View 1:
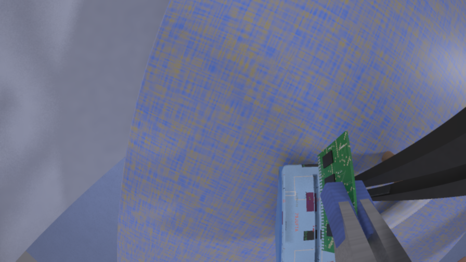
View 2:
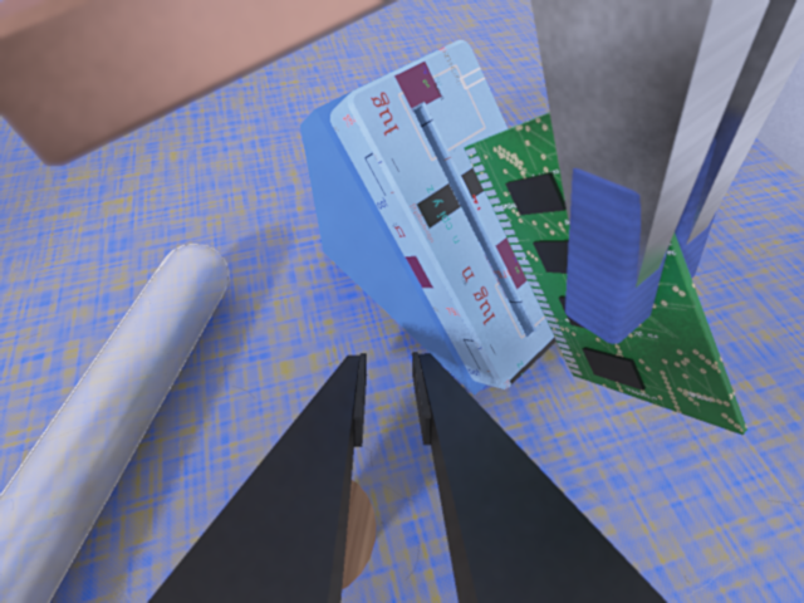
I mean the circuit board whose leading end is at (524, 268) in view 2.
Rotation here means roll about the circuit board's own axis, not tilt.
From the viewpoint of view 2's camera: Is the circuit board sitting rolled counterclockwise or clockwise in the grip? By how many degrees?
1 degree clockwise

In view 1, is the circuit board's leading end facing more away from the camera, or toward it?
away

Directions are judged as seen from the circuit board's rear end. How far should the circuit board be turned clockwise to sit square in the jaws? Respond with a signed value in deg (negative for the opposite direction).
-1

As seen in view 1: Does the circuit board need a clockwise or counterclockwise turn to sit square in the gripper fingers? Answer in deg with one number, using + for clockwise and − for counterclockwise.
-1

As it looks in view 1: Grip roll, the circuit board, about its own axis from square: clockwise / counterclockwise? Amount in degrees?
1 degree clockwise
